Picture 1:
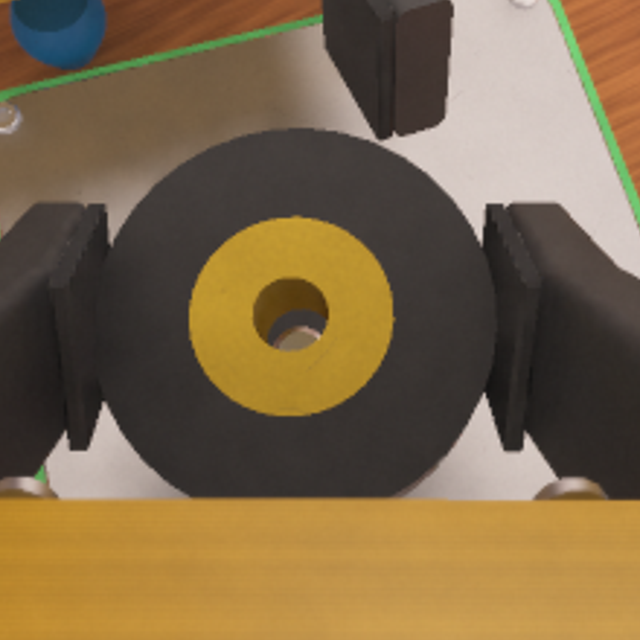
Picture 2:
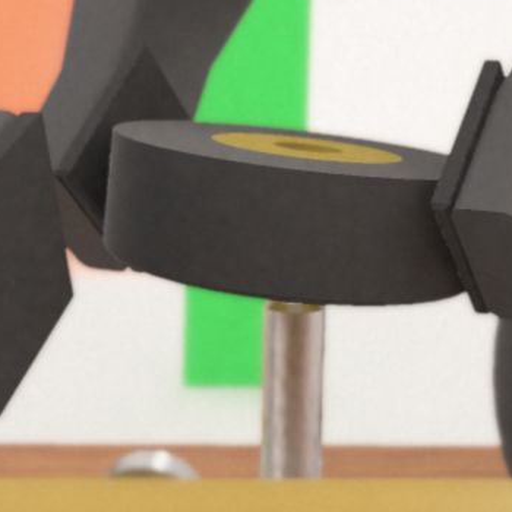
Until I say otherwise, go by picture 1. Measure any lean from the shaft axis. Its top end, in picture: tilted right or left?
left
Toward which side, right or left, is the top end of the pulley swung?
left
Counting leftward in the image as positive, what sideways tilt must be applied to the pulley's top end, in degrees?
-5°
